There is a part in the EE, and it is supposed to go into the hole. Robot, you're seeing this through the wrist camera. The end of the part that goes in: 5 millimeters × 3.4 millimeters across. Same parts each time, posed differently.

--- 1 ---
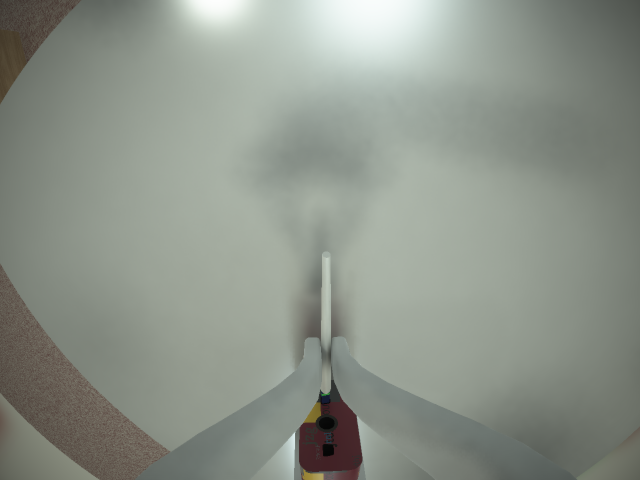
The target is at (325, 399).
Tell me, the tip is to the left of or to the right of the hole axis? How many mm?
0.0 mm

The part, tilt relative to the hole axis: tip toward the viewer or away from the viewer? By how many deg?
0°

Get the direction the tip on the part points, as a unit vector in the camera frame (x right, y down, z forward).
[0.01, 0.93, 0.37]

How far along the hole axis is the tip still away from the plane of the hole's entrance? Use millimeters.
0.1 mm

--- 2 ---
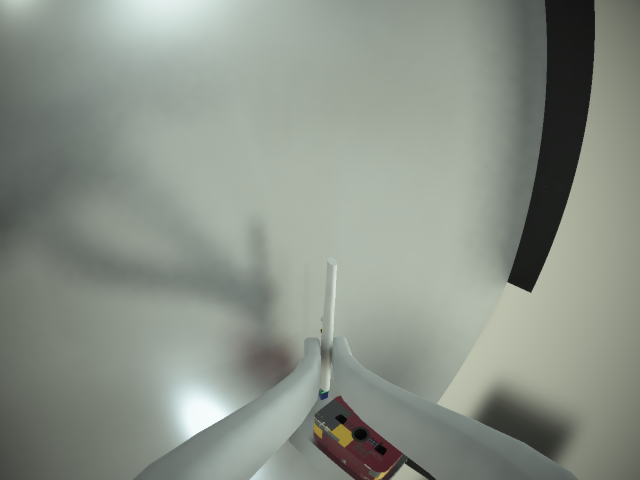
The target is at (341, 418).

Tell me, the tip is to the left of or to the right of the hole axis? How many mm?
9.6 mm left

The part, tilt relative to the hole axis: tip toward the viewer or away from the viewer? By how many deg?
0°

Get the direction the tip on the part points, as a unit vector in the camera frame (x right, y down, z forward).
[-0.03, 0.89, 0.45]

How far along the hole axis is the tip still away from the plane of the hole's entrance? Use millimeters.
22.8 mm

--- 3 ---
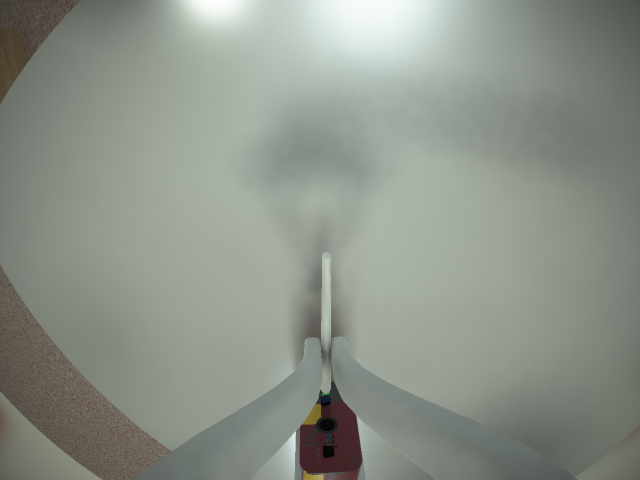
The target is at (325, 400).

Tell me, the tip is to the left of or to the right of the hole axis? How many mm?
0.1 mm left

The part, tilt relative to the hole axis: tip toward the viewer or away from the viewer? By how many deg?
0°

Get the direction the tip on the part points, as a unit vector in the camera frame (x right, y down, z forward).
[0.01, 0.92, 0.38]

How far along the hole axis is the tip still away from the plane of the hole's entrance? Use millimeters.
1.4 mm

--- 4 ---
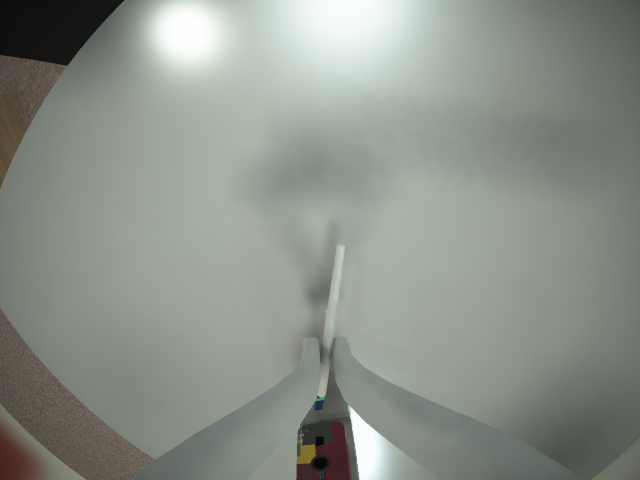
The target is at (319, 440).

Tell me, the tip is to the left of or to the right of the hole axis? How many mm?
3.6 mm right

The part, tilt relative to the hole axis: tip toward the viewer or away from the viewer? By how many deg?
5° toward

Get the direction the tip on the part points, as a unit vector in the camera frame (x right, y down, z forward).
[-0.11, 0.98, 0.18]

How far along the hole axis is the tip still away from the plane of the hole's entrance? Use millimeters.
26.5 mm

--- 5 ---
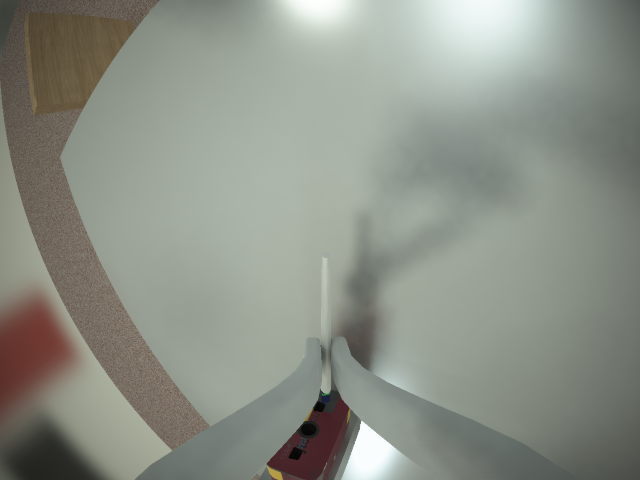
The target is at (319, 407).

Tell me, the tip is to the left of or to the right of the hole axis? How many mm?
2.4 mm right

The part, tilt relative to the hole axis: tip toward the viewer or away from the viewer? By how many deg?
0°

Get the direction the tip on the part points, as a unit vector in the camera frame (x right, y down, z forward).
[0.01, 0.93, 0.38]

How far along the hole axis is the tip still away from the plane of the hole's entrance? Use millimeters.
3.9 mm
